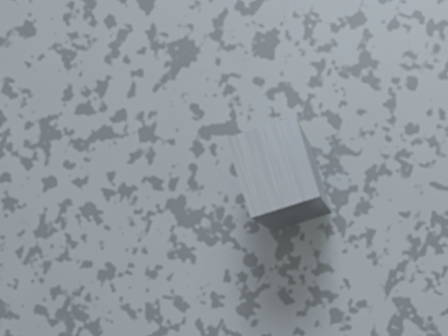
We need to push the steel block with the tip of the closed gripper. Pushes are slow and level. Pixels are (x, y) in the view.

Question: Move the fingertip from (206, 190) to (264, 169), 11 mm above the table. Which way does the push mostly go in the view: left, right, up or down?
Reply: right

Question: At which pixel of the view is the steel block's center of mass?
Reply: (283, 178)

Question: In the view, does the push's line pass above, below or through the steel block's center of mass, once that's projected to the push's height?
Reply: Above it

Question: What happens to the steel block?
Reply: It slides, and turns clockwise by about 20° (seen from above).
